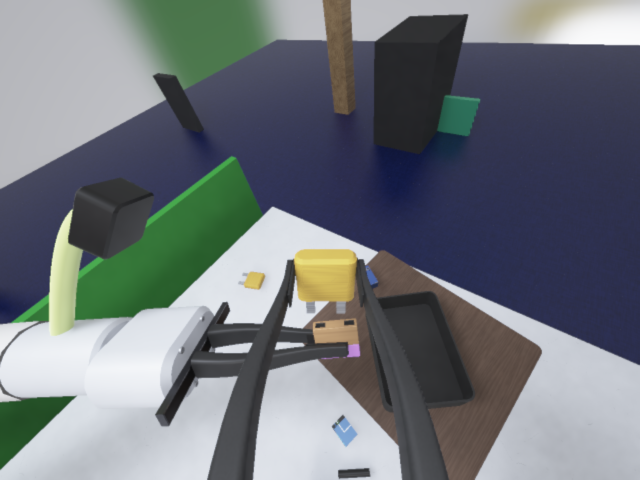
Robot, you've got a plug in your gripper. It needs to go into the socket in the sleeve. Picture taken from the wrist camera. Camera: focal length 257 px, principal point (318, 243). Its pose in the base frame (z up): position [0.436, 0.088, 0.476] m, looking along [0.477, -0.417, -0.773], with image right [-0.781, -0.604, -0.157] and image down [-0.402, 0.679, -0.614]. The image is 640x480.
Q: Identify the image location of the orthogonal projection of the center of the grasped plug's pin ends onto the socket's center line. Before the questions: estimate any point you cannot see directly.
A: (332, 311)
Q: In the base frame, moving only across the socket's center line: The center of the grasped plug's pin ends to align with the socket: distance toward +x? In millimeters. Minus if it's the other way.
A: -4
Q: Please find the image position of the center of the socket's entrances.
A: (334, 323)
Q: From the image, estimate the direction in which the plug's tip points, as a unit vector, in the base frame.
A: [-0.08, 0.31, -0.95]
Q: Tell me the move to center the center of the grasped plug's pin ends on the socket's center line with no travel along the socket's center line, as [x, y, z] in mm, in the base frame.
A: [-4.2, -3.1, 0.1]
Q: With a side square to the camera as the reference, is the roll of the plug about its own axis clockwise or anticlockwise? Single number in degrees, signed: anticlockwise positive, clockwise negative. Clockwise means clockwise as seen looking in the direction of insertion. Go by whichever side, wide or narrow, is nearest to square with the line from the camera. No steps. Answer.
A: 0.0
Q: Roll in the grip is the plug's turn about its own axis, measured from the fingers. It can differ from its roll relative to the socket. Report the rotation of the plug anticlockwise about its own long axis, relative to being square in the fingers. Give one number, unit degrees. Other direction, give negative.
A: 0.0
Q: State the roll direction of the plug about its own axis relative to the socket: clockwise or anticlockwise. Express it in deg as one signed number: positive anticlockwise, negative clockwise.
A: 0.0
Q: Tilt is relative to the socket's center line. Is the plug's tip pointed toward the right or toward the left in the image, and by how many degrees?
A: Toward the left, 6.0°
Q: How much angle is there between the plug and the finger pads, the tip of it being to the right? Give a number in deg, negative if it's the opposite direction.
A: 0.0
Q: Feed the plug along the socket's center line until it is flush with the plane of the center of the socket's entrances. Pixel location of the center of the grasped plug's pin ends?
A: (327, 324)
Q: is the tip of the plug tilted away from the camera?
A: yes
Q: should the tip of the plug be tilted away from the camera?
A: no
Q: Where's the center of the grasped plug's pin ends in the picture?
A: (325, 311)
